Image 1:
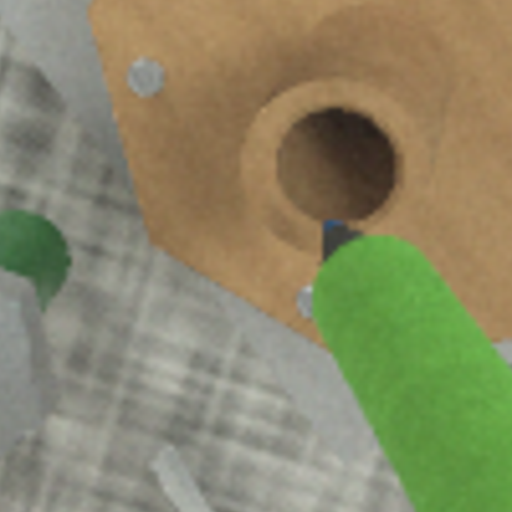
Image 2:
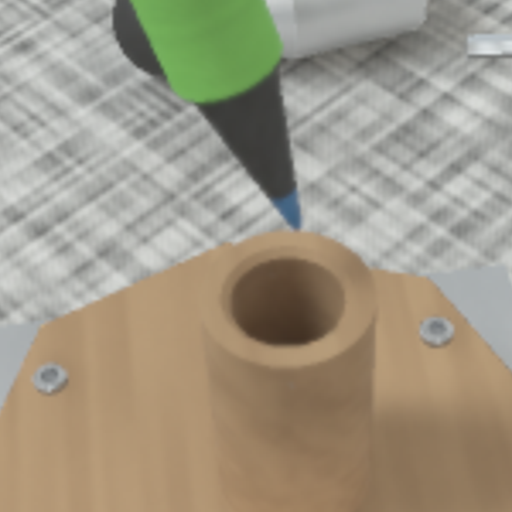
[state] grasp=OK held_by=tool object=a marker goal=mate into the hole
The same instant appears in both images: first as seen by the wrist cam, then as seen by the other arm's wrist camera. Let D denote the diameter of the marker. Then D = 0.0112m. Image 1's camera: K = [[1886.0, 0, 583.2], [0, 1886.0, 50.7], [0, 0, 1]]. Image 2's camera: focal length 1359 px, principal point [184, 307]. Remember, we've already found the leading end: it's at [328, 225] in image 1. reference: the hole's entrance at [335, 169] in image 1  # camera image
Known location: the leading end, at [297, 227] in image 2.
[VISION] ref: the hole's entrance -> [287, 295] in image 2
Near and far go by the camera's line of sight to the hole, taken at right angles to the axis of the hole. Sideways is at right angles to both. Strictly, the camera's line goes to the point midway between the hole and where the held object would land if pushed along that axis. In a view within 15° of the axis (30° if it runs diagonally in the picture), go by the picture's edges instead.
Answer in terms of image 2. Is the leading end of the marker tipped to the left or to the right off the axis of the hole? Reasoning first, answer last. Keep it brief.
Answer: Leading end at [297, 227]
20 mm back along its center line: [231, 74]
If it were straight, that would be at [292, 80]
The difference has a component of 62.0 px to the left
At about 10.69 px/mm, that's 62.0 / 10.69 = 5.8 mm
Its tail end leans asin(5.8 / 20) = 17° that way, so its leading end points to the right
Answer: right
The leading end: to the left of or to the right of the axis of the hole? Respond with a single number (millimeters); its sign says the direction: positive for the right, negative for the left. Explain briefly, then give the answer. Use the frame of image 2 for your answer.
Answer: Leading end at [297, 227], hole at [287, 295]
Gap along the axis ≈ 7.5 mm
Pushed straight in, it lands at [299, 273]
Its miss has a component of 12.6 px to the right
Scale that way ≈ 9.33 px/mm
Offset = 12.6 / 9.33 = 1.4 mm
Answer: 1.4
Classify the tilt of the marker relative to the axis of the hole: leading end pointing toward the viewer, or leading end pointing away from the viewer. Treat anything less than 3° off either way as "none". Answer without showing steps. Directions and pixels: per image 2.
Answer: toward
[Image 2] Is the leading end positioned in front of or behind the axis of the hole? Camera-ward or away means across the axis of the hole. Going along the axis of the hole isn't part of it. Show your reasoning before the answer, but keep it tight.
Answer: Image 2: leading end at [297, 227], hole at [287, 295]
Image 1: leading end at [328, 225], hole at [335, 169]
Let g be the gap along the axis, d the offset away from image 2's camera, and s the offset to the right in image 2
s ≈ 1.4 mm
In image 2 it looks 7.1 mm out along the axis: 0.64 g + 0.77 d - 0.01 s = 7.1
In image 1 it looks 1.5 mm across the axis (right is positive): 0.78 d - 0.63 s = 1.5
Solving: g = 7.4 mm, d = 3.1 mm
Answer: behind
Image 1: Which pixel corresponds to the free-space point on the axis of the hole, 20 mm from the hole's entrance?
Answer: [307, 236]
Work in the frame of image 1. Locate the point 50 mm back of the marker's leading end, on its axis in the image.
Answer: [457, 424]
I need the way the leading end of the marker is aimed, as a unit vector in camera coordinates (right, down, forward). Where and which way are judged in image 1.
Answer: [-0.31, -0.21, 0.93]
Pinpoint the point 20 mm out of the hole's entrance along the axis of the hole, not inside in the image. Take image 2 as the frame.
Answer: [281, 162]
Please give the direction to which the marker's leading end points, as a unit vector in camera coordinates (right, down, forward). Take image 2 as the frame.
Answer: [0.37, 0.69, 0.63]
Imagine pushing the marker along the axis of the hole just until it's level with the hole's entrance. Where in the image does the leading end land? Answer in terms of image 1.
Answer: [338, 200]
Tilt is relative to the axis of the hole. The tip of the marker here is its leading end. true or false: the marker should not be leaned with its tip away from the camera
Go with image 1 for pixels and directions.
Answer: true
